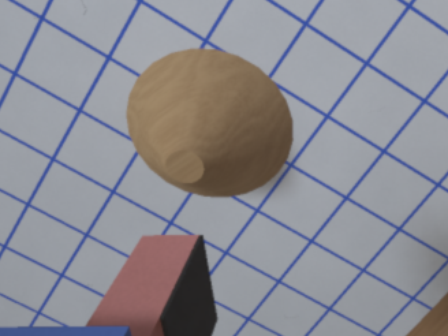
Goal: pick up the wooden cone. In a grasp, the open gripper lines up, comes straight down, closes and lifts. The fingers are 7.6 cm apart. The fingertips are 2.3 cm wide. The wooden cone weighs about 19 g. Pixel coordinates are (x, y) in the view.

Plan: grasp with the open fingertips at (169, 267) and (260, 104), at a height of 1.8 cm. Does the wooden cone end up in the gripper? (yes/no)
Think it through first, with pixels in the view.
Way in: clear.
The fingers overlap it by 0.8 cm from their tips.
They meet a corner or a slope.
That's too steep for friction to hold.
Answer: no
